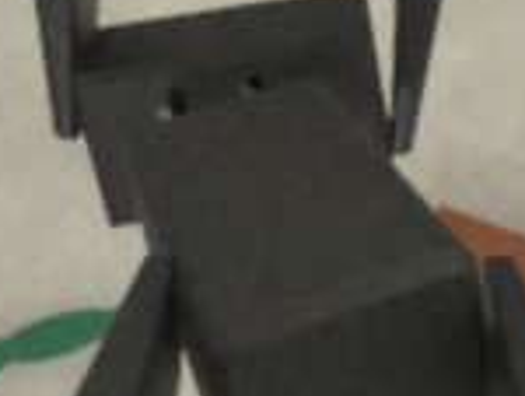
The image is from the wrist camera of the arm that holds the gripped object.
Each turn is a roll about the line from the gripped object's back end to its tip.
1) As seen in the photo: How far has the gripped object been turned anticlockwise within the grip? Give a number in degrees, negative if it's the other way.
9
